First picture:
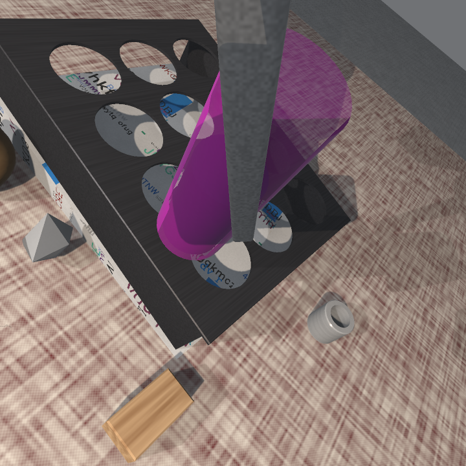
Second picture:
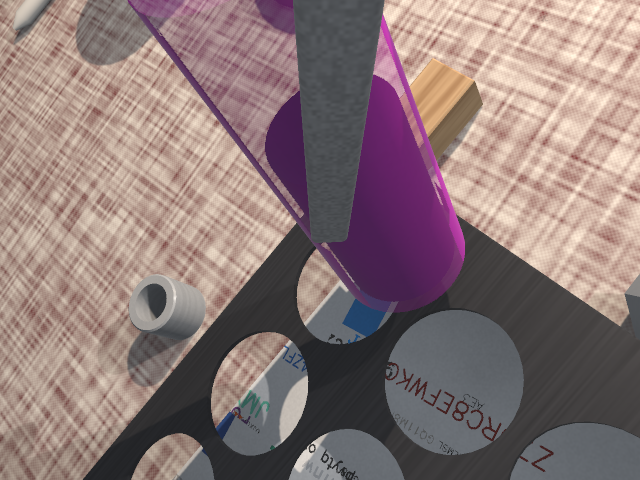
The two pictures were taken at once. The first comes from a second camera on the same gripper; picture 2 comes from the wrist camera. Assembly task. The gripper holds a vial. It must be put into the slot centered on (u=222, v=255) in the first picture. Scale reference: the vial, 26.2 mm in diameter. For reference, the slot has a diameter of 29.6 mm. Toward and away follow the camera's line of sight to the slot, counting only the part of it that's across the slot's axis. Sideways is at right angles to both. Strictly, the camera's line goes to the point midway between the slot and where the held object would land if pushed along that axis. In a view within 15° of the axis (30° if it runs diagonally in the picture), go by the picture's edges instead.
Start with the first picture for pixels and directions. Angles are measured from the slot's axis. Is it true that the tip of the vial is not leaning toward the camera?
Yes
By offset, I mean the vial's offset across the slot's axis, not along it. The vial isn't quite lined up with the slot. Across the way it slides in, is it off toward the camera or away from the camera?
toward
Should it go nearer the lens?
No
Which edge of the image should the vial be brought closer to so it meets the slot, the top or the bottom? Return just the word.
bottom
